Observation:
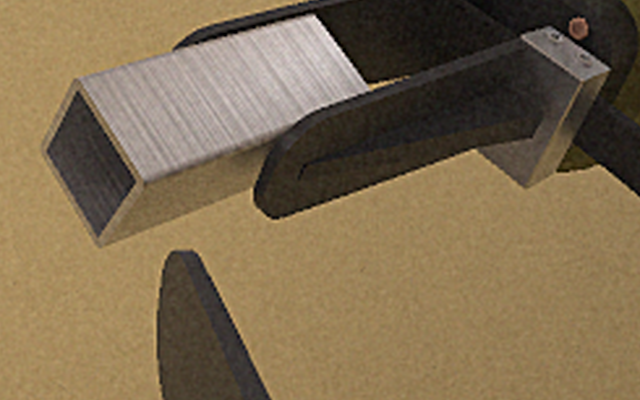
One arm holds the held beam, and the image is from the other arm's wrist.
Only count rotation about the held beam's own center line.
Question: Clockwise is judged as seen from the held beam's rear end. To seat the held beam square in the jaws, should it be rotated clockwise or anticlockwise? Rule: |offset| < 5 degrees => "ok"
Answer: Clockwise
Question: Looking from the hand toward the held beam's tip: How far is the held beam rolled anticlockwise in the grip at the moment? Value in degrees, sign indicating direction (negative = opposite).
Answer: 19
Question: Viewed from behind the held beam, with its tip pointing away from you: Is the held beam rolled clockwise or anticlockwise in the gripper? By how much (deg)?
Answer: 19 degrees anticlockwise
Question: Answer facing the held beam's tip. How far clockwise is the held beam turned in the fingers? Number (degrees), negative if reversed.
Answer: 19
